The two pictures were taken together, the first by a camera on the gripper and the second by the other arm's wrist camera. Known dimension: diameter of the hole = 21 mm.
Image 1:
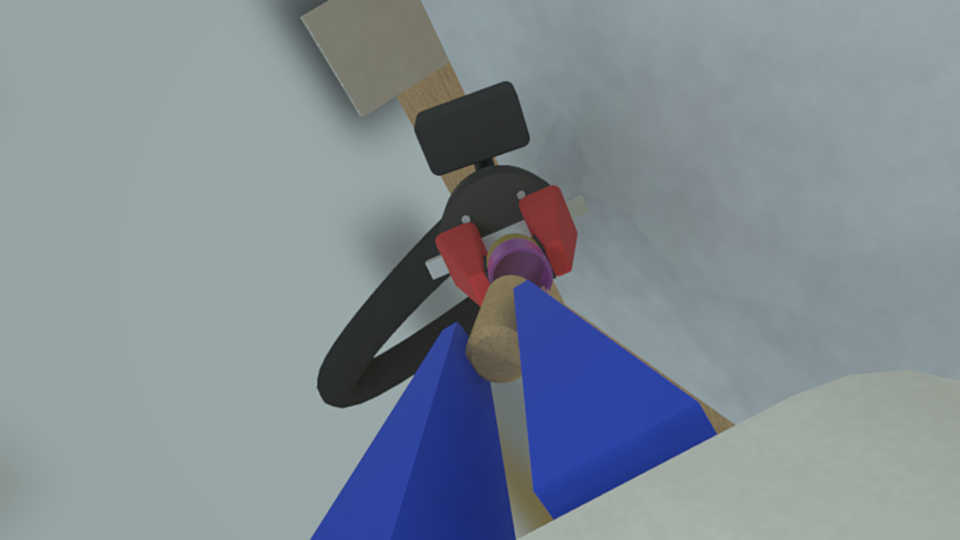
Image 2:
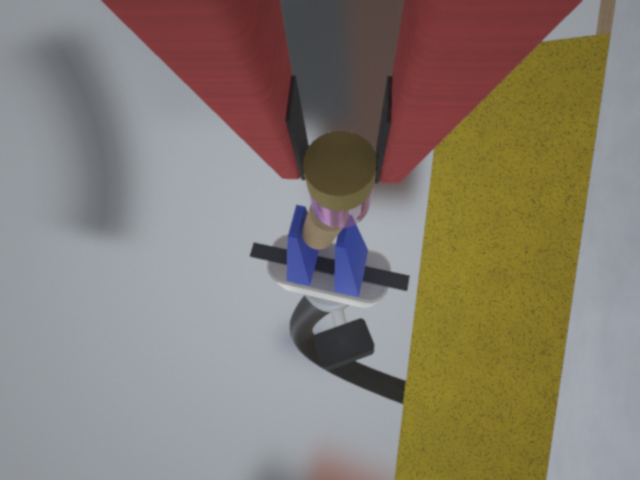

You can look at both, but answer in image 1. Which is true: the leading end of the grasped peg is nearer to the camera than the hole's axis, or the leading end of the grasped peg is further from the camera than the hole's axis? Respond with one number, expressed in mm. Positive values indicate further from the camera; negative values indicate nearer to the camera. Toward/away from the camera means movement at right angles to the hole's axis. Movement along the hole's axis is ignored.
+1.7

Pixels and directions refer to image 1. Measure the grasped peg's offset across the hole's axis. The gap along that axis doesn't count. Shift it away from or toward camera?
Toward

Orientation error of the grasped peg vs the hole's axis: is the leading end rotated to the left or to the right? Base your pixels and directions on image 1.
Right

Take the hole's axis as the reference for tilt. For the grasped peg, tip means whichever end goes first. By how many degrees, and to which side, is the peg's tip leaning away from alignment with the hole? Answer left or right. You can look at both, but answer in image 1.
12 degrees, right

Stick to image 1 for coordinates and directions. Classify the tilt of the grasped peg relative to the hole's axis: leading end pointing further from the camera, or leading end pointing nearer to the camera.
Nearer

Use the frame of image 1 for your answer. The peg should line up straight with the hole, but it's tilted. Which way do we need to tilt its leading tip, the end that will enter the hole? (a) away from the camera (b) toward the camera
a

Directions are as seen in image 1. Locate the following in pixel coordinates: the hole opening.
(521, 278)

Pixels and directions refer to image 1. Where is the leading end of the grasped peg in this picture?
(512, 297)

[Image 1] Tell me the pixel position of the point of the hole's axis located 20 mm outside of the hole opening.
(527, 294)

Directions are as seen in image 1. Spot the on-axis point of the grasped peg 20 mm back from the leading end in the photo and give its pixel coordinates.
(506, 323)

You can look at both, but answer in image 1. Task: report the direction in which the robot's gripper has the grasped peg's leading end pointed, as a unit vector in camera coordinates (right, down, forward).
[0.16, -0.36, 0.92]

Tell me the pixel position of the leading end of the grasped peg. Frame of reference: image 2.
(330, 210)

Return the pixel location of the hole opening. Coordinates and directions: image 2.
(340, 200)

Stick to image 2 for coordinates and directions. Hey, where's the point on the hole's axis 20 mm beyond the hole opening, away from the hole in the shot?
(341, 218)

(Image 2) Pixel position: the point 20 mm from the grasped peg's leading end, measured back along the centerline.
(323, 223)

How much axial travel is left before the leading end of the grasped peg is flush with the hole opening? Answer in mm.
13.7 mm

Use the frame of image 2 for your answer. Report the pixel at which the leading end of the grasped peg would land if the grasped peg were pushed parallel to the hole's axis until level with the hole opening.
(328, 197)

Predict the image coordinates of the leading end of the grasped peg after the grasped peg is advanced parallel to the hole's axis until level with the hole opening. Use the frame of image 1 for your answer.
(509, 286)

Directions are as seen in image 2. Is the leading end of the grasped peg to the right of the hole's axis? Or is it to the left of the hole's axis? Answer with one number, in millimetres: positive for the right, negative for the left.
-4.9

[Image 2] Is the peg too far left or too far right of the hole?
left

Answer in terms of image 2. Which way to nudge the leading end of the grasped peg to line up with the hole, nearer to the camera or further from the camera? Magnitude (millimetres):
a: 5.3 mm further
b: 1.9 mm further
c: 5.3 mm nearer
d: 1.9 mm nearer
d
